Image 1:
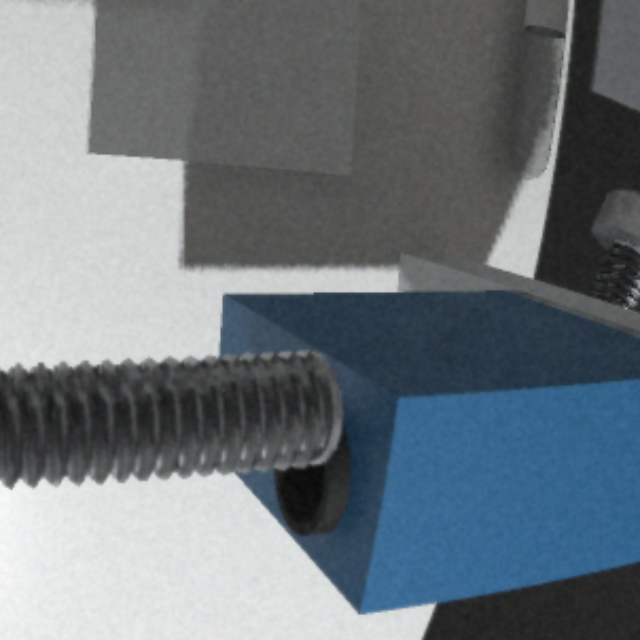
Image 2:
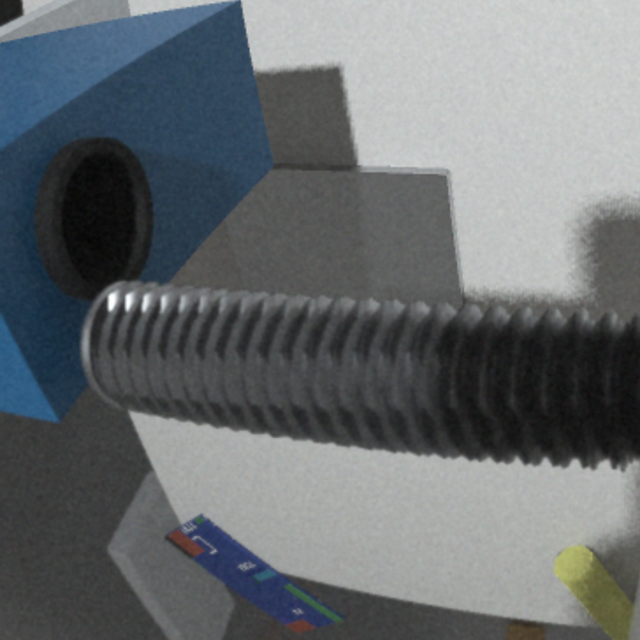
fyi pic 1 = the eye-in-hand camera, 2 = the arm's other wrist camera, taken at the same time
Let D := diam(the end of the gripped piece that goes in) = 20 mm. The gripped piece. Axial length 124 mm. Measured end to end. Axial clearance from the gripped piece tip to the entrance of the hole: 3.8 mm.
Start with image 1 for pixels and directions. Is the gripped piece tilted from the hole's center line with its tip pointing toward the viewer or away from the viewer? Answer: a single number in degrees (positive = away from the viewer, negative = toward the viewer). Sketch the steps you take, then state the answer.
If it were straight, the gripped piece would be seen about 64° from end-on
It's seen about 61° from end-on
Its rear end leans 64 - 61 = 3° toward the viewer, so its tip points away from the viewer
So: 3

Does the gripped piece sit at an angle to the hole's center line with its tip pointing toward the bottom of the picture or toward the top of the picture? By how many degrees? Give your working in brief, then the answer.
Tip at (316, 407)
50 mm back along its center line: (32, 425)
If it were straight, that would be at (29, 418)
The difference has a component of 8.0 px toward the bottom of the picture
At about 6.35 px/mm, that's 8.0 / 6.35 = 1.3 mm
Its rear end leans asin(1.3 / 50) = 1° that way, so its tip points toward the top of the picture
So: 1° up

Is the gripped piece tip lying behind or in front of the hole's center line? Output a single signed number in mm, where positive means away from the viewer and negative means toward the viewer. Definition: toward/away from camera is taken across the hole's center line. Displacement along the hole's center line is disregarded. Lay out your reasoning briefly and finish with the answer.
Image 1: tip at (316, 407), hole at (300, 468)
Image 2: tip at (120, 344), hole at (106, 219)
Let g be the gap along the axis, d the offset away from image 1's camera, and s the offset downward in image 1
s ≈ -10.5 mm
In image 1 it looks -3.4 mm out along the axis: 0.91 g + 0.42 d + 0.01 s = -3.4
In image 2 it looks 18.9 mm across the axis (down is positive): -0.78 d - 0.63 s = 18.9
Solving: g = 3.6 mm, d = -15.7 mm
So: -15.7

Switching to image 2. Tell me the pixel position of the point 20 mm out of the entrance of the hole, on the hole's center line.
(197, 218)

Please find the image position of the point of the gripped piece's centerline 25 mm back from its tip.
(238, 360)

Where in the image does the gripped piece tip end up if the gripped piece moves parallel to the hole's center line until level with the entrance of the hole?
(104, 342)

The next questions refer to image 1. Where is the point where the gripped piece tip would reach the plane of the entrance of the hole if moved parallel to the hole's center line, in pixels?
(335, 406)
